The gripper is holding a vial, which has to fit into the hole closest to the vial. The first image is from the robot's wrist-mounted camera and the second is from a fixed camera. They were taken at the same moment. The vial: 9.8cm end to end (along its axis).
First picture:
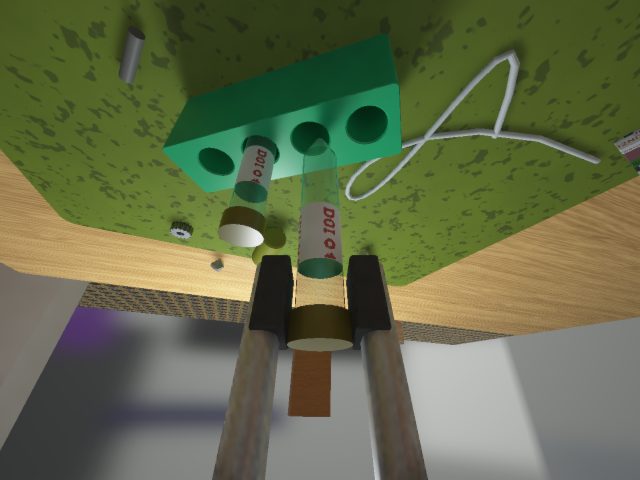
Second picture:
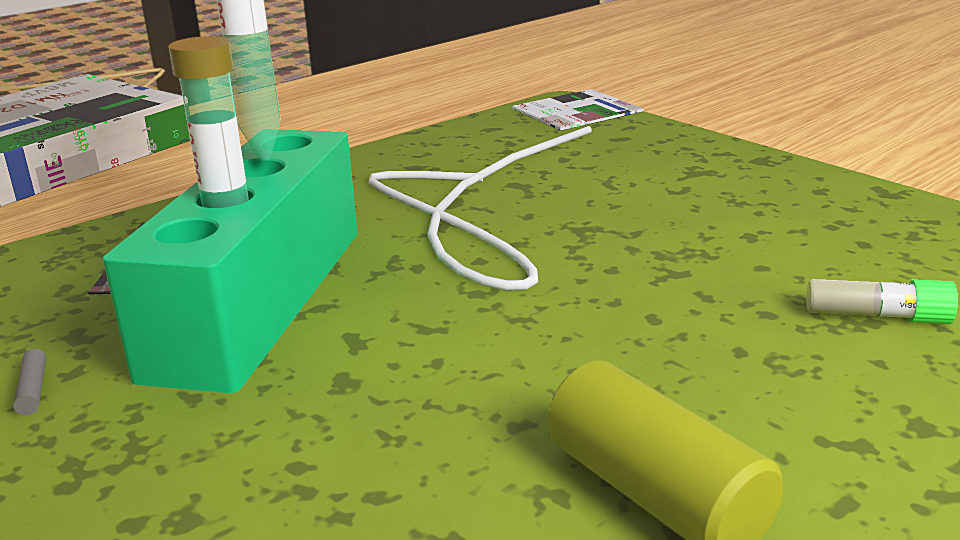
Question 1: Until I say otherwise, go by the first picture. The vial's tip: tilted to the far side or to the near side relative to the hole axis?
far side
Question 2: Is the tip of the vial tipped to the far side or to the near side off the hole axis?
far side
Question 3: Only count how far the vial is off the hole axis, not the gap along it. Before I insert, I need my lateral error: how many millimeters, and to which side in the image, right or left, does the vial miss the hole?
4.9 mm, right
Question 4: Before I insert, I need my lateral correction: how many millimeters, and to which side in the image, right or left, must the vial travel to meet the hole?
4.9 mm, left
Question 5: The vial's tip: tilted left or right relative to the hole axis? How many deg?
left, 2 degrees
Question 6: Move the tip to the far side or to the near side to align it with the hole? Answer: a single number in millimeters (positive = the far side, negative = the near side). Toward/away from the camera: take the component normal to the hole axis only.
0.6
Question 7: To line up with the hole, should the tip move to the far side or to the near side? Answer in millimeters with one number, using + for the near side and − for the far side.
-0.6
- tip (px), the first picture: [320, 141]
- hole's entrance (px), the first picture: [310, 139]
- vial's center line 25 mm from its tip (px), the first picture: [320, 175]
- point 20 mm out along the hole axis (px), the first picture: [308, 167]
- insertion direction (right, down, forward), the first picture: [0.04, -0.86, 0.50]
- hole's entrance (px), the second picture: [257, 167]
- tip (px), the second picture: [264, 159]
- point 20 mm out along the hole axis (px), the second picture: [250, 116]
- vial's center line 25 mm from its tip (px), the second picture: [254, 94]
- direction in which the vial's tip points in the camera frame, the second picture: [0.06, 0.92, 0.39]
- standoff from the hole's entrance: 1.6 mm
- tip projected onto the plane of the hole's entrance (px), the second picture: [265, 163]
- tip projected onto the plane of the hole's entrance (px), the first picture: [320, 139]
